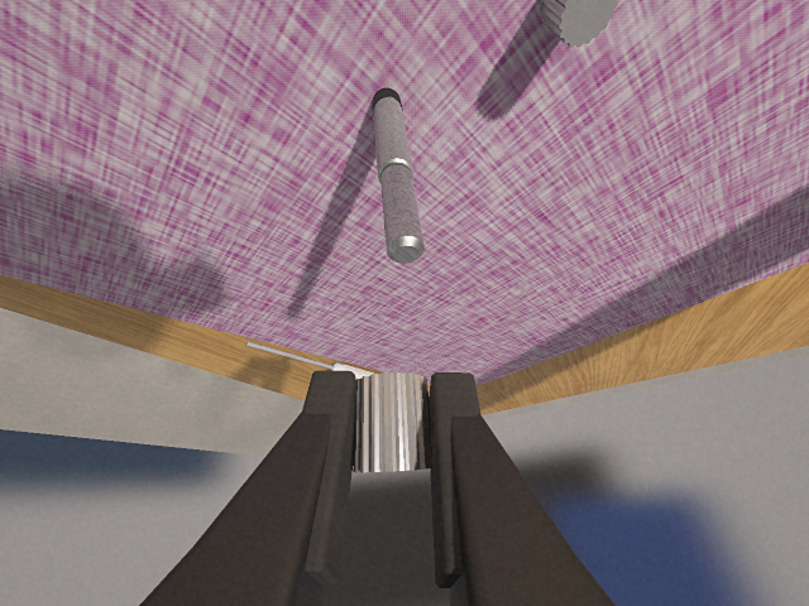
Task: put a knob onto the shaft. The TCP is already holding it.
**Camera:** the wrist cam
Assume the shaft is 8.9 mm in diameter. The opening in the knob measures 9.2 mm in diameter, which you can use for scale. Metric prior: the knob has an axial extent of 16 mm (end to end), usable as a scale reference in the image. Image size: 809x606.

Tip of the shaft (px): (406, 254)
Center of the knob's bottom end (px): (391, 381)
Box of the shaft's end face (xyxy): [393, 245, 419, 263]
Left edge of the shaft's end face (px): (393, 256)
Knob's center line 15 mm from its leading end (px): (393, 461)
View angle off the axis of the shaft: 47.4 degrees
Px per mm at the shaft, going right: 4.3
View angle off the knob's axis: 77.4 degrees
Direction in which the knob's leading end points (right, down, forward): [-0.05, -0.89, 0.45]
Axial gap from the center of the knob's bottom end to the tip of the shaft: 26.0 mm
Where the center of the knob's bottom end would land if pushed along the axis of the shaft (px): (384, 283)
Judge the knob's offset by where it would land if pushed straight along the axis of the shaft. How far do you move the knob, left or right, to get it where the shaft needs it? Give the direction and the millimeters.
5.9 mm right
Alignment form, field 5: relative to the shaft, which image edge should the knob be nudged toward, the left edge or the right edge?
Right edge
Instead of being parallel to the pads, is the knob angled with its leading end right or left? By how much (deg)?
Left, 3.6 degrees
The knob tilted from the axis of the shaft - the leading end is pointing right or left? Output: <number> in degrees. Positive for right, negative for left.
2.9
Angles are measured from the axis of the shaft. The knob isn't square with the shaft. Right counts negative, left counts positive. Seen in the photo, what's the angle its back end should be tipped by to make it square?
-2.9°
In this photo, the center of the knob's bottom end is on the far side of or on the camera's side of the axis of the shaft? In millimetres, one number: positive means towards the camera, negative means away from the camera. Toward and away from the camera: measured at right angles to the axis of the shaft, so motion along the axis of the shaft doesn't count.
-10.0
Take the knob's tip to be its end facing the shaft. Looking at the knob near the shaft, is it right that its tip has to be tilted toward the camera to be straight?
No
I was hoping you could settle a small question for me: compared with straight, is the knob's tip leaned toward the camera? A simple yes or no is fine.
Yes
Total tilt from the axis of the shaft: 7.8 degrees
